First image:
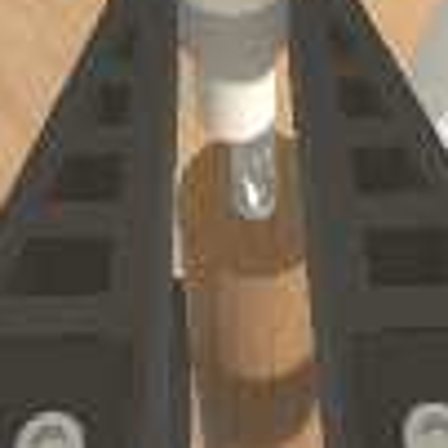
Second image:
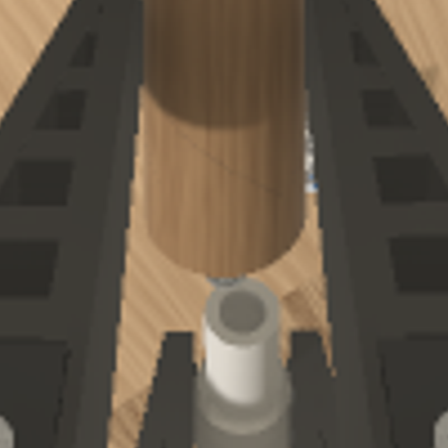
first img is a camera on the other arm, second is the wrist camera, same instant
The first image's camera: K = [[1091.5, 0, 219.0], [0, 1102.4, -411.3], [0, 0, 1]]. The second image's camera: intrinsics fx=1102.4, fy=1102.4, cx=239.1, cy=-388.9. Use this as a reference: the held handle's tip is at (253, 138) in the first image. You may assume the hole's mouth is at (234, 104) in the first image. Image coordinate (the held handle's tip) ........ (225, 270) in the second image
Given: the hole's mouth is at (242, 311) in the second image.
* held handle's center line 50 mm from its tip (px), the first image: (258, 371)
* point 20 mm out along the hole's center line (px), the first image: (237, 204)
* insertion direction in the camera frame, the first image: [-0.02, -0.88, -0.47]
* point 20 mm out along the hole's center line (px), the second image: (243, 192)
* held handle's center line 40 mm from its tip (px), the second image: (223, 24)
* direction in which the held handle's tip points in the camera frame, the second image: [0.00, 0.94, 0.34]
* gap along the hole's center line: 7 mm
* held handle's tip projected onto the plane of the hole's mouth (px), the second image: (225, 309)
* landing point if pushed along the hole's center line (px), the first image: (252, 102)
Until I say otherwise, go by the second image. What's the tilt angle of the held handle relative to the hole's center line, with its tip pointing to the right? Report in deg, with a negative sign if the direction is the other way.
0
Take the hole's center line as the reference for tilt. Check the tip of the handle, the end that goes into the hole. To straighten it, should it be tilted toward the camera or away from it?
Toward the camera
